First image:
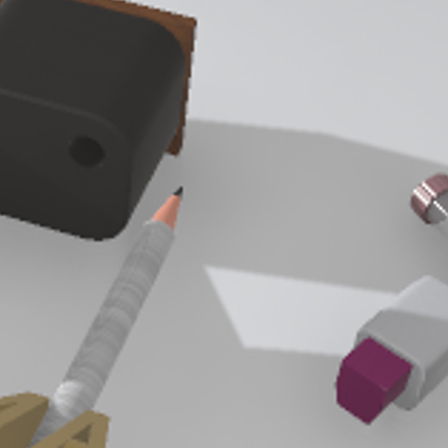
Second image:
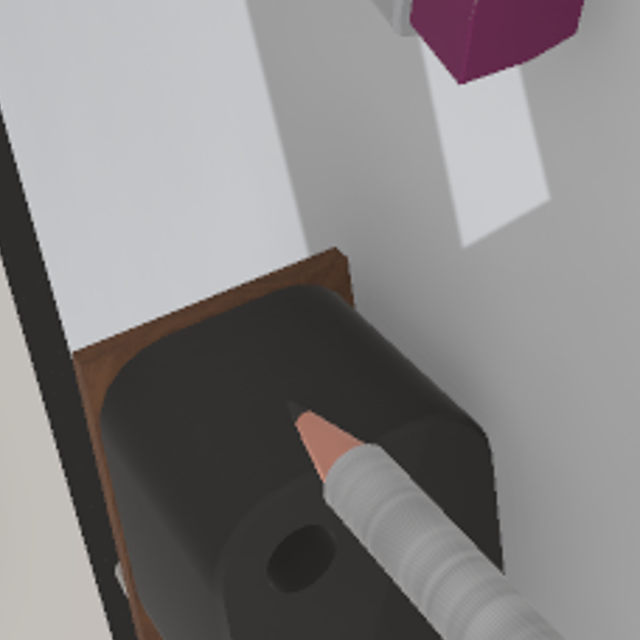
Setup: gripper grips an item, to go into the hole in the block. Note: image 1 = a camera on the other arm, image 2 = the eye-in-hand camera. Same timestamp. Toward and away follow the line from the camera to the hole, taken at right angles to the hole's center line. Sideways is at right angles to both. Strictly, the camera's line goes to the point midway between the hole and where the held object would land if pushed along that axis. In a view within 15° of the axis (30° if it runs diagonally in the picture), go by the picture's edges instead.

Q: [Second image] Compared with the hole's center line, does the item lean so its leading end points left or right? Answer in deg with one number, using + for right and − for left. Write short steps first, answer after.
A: Leading end at x=290, y=403
30 mm back along its center line: x=407, y=533
If it were straight, that would be at x=407, y=533
The difference has a component of 0.0 px left
At about 9.63 px/mm, that's 0.0 / 9.63 = 0.0 mm
Its back end leans asin(0.0 / 30) = 0° that way
Answer: 0

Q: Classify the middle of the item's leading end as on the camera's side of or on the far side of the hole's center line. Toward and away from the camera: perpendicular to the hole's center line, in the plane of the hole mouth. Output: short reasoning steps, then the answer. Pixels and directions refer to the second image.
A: The second image: leading end at x=290, y=403, hole at x=302, y=558
The first image: leading end at x=181, y=187, hole at x=86, y=152
Let g be the gap along the axis, d the offset away from the second image's camera, and s the offset to the right in the second image
s ≈ 10.9 mm
In the second image it looks -15.6 mm out along the axis: 0.71 g + 0.71 d - 0.03 s = -15.6
In the first image it looks 24.6 mm across the axis (right is positive): -0.72 d + 0.69 s = 24.6
Solving: g = 2.2 mm, d = -23.7 mm
Answer: camera's side

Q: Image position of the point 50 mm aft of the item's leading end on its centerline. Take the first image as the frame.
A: x=112, y=325

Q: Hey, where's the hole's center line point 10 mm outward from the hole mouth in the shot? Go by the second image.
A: x=336, y=602

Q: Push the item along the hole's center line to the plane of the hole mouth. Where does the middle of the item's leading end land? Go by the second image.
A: x=283, y=396

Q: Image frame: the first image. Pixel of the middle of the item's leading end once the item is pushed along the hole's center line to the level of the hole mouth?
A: x=183, y=183

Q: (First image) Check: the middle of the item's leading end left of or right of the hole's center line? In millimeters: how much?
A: right, 25.0 mm

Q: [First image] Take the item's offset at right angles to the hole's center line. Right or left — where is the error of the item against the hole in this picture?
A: Right
